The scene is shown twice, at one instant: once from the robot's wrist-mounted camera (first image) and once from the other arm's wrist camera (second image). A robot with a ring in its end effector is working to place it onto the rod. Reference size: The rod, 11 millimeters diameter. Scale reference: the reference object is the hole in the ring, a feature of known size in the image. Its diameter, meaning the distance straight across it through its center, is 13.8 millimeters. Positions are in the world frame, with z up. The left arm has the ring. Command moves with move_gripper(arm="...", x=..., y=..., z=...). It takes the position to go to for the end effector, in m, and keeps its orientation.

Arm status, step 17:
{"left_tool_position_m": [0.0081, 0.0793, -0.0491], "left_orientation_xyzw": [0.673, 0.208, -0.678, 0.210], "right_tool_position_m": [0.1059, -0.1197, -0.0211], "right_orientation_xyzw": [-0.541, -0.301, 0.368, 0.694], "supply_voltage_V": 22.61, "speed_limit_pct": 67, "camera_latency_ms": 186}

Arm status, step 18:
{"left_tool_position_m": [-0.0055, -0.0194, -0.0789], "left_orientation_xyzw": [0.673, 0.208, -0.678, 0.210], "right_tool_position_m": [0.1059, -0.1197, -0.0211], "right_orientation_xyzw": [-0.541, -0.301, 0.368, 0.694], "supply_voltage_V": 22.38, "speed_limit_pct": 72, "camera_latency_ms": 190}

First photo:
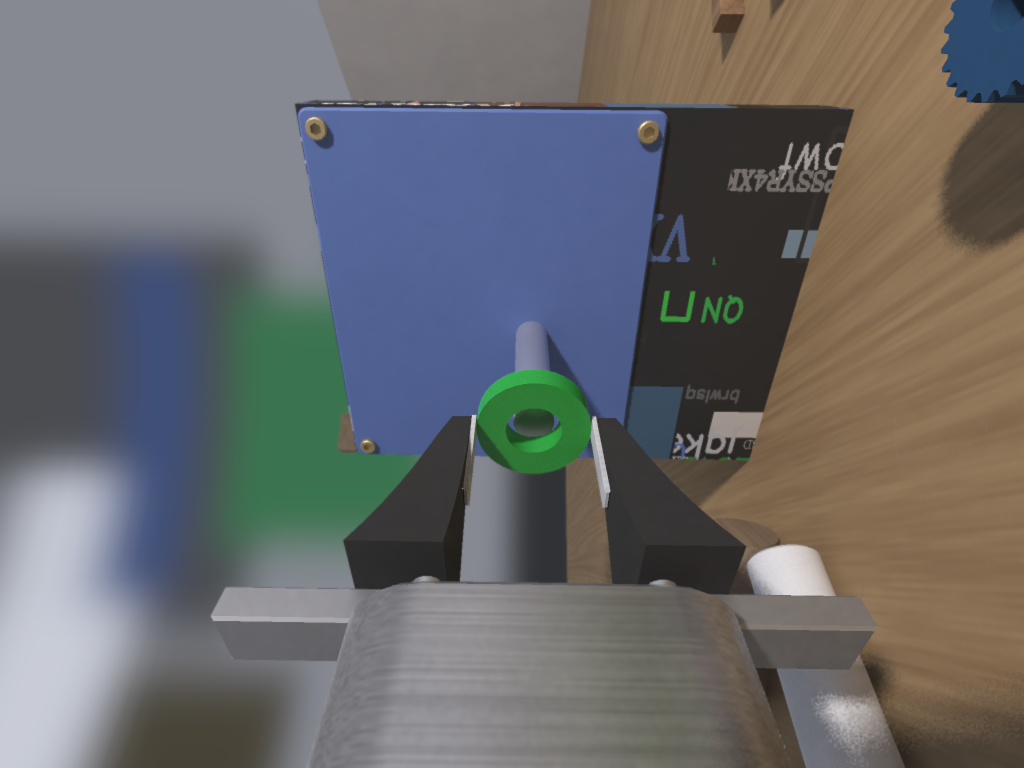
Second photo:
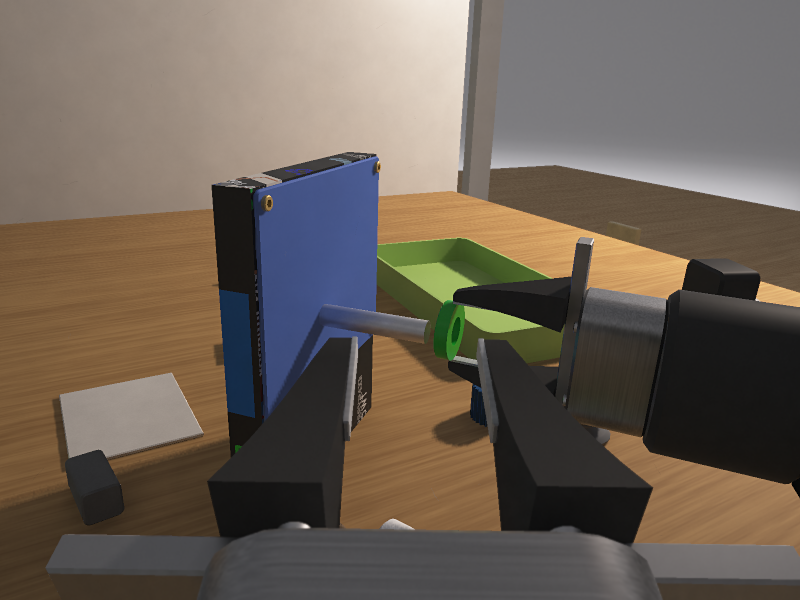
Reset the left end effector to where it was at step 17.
move_gripper(arm="left", x=0.0081, y=0.0793, z=-0.0491)
